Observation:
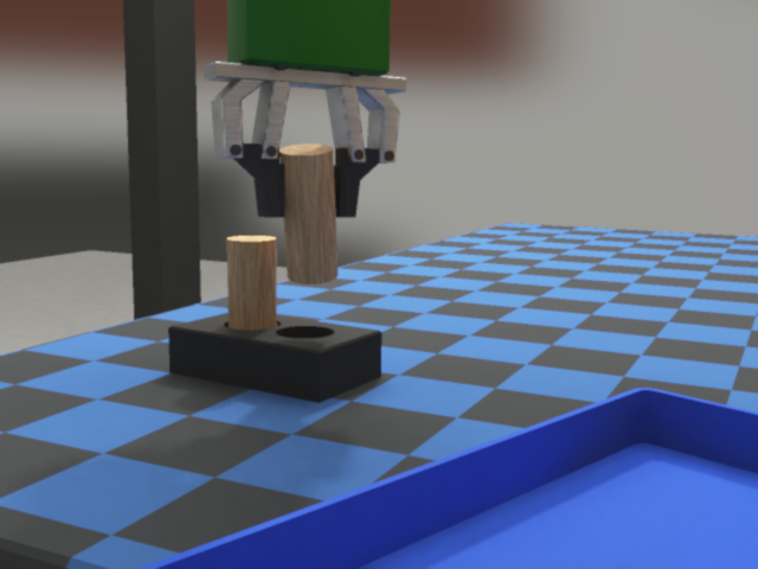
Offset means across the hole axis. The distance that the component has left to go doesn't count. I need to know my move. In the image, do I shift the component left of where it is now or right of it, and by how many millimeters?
Left of it, 3 mm

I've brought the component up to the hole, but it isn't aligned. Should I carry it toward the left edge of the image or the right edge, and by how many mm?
The left edge, 3 mm

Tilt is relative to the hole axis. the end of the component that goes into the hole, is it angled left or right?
right

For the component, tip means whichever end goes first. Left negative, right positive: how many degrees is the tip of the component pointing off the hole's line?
3°

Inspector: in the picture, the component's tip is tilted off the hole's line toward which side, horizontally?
Right

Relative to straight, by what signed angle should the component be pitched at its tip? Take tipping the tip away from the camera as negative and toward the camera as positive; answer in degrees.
+11°
